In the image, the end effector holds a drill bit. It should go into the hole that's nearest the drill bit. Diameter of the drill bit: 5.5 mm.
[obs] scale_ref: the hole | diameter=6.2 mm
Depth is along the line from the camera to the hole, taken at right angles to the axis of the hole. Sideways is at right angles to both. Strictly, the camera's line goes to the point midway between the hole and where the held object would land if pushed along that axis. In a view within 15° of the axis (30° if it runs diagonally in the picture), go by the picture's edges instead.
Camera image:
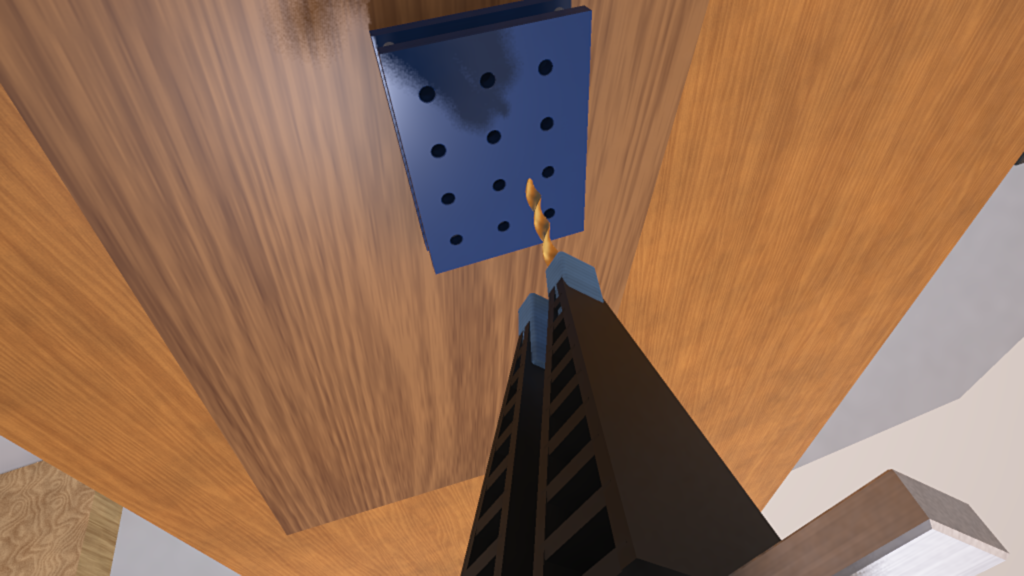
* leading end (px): [529, 183]
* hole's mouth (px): [494, 137]
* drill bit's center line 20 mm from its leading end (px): [541, 223]
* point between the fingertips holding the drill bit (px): [555, 290]
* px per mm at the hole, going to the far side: 2.1
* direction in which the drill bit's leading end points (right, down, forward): [-0.19, -0.81, 0.55]
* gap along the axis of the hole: 35.4 mm
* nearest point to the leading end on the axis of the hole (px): [523, 181]
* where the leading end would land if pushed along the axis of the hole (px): [499, 140]
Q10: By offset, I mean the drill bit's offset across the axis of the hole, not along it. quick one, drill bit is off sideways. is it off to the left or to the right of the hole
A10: to the right
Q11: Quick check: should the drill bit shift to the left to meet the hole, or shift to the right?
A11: It should shift to the left.
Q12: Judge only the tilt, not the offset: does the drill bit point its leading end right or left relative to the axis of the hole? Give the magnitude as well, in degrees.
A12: 12.6° right
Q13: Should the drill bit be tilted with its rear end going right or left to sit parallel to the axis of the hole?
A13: right
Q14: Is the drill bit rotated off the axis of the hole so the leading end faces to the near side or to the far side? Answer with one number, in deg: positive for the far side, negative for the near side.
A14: -5.7
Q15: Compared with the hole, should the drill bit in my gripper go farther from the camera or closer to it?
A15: It should go closer to the camera.
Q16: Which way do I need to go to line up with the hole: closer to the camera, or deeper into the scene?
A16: Closer to the camera.
